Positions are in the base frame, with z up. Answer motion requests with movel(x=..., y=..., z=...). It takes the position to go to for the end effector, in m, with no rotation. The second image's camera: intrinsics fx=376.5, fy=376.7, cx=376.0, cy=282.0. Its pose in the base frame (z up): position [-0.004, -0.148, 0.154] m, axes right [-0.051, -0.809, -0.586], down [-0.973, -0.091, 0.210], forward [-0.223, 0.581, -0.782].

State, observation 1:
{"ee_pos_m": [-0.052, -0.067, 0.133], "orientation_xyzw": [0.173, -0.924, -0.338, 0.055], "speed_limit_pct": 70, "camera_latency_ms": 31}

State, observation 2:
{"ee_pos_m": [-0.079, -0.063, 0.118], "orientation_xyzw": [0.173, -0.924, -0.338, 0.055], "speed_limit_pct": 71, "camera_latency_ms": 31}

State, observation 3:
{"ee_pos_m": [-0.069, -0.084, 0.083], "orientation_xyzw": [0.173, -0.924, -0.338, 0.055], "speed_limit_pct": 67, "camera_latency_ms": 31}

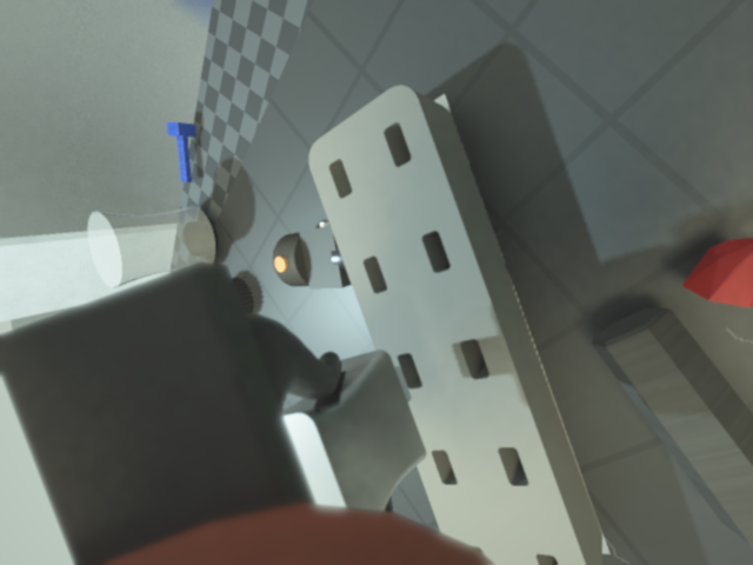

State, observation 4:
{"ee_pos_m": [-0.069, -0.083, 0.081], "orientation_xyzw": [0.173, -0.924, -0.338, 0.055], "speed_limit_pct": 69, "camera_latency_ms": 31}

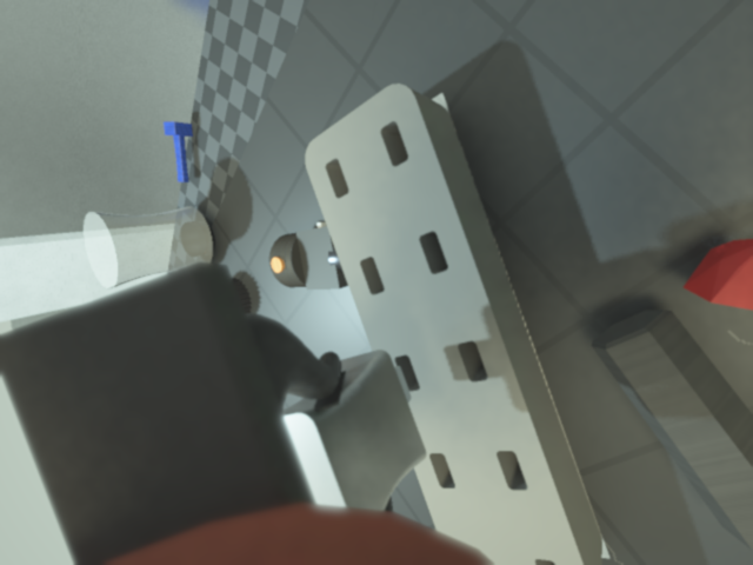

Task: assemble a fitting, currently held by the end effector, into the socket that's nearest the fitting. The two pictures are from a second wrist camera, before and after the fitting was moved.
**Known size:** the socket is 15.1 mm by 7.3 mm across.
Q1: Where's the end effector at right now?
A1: [-0.069, -0.083, 0.081]
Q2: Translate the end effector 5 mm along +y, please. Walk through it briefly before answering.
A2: Now at [-0.069, -0.083, 0.081]
Move by [0.000, 0.005, 0.000]
x: -0.069 + 0.000 = -0.069
y: -0.083 + 0.005 = -0.078
z: 0.081 + 0.000 = 0.081
Answer: movel(x=-0.069, y=-0.078, z=0.081)
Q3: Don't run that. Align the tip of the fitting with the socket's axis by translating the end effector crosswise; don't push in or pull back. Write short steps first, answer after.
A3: Now at [-0.069, -0.083, 0.081]
Move by [-0.003, 0.005, 0.000]
x: -0.069 - 0.003 = -0.072
y: -0.083 + 0.005 = -0.078
z: 0.081 + 0.000 = 0.081
Answer: movel(x=-0.072, y=-0.078, z=0.081)
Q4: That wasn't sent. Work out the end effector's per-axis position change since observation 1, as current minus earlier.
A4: [-0.017, -0.016, -0.052]
